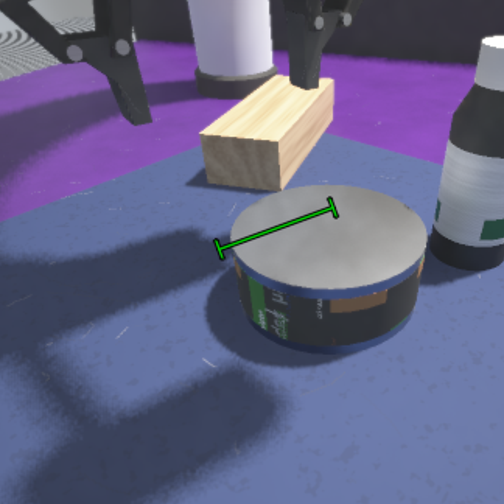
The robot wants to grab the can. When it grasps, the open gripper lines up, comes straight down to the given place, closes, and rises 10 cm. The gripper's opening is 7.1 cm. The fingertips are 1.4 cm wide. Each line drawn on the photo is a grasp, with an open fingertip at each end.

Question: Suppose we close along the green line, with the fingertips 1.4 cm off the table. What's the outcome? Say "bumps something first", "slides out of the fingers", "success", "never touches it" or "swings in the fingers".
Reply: slides out of the fingers
